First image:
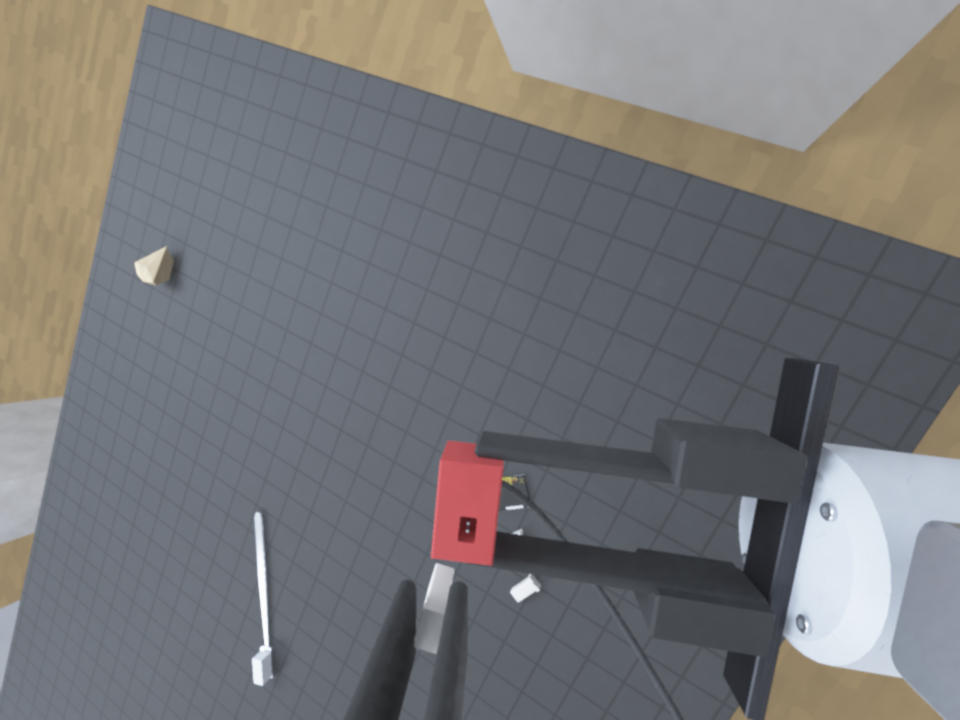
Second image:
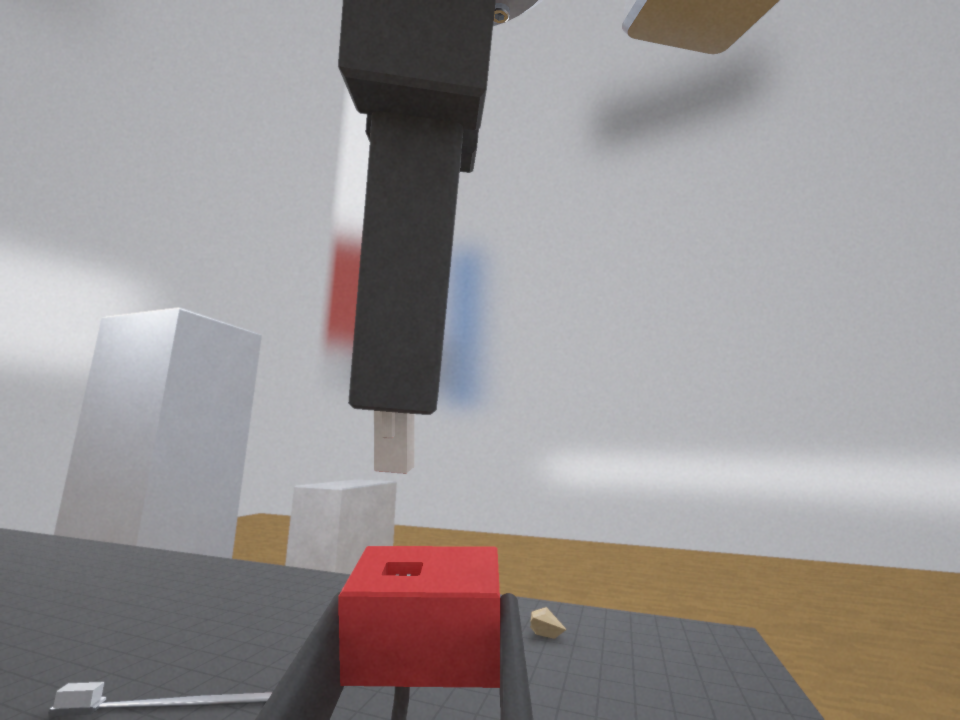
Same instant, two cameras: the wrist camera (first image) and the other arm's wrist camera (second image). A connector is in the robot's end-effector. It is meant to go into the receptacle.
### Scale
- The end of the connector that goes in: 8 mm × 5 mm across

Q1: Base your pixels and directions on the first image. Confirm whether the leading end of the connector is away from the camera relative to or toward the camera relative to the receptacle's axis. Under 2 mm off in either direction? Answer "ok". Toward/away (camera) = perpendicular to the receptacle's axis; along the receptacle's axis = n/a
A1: away

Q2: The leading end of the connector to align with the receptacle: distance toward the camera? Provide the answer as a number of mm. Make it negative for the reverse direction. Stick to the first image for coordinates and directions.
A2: +3.0

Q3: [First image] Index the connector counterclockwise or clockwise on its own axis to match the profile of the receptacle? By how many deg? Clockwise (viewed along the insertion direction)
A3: counterclockwise, 11°

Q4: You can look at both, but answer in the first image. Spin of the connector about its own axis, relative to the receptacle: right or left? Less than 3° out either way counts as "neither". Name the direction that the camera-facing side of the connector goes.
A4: right

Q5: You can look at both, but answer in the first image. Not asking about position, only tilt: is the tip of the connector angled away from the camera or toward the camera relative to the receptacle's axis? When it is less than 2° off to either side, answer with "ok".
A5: ok

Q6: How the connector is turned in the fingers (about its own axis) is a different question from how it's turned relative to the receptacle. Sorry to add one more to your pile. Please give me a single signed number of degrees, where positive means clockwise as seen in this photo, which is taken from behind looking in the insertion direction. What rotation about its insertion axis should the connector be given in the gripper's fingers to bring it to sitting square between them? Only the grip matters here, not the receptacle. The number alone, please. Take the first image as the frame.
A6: -16

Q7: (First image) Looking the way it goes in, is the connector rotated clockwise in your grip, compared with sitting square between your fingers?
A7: Yes

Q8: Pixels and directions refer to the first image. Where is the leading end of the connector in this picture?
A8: [441, 578]

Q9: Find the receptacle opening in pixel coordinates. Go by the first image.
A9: [467, 529]

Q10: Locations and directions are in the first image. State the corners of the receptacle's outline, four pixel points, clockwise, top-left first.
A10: [459, 516], [477, 518], [474, 543], [457, 541]

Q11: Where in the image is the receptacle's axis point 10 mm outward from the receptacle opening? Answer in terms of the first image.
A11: [464, 548]

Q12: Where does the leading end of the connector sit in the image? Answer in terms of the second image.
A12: [394, 469]

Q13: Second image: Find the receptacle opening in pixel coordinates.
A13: [402, 568]

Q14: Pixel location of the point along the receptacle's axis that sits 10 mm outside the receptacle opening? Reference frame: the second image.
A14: [402, 524]

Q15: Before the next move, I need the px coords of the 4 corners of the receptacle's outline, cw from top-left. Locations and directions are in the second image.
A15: [386, 561], [423, 562], [420, 575], [380, 575]

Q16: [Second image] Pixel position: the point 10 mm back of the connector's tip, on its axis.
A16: [394, 426]

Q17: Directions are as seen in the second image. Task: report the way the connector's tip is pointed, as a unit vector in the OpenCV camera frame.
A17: [-0.01, 1.00, 0.06]

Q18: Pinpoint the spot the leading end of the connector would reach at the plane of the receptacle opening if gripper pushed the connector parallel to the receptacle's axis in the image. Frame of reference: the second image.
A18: [395, 556]

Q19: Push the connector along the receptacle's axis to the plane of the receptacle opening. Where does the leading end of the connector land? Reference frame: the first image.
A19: [450, 536]
